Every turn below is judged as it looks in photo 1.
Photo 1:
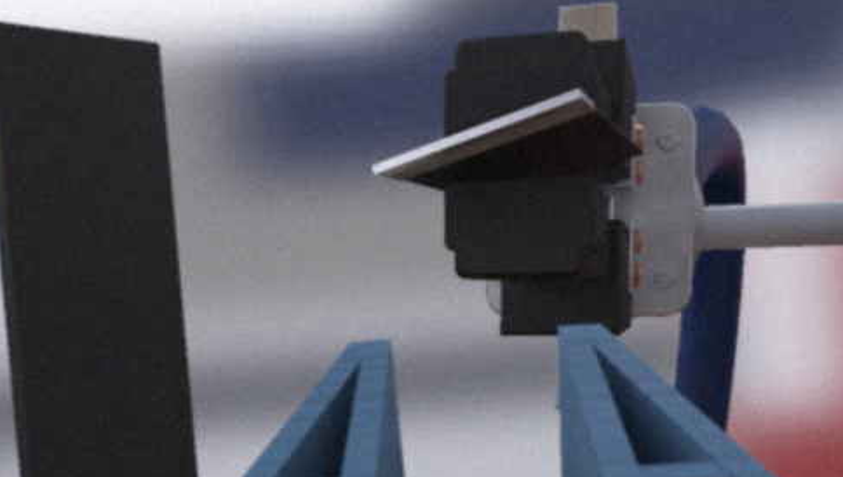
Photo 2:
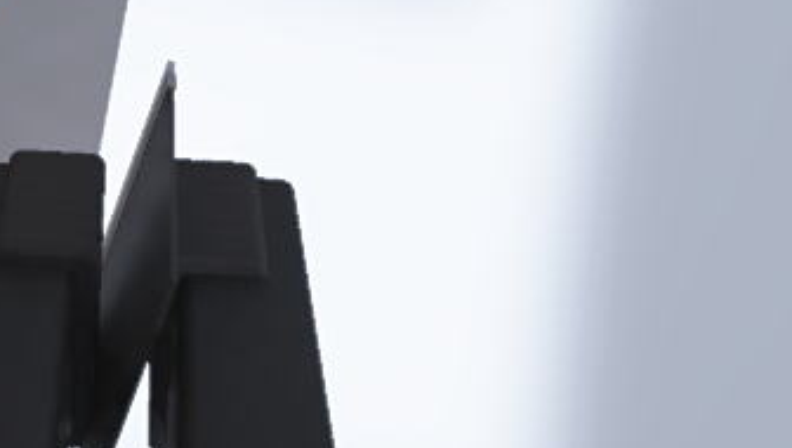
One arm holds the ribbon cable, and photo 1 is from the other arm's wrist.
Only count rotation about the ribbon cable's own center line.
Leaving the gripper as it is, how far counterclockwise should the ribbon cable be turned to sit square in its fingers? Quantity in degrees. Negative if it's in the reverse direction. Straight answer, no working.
-15.8

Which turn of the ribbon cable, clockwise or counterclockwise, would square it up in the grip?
clockwise
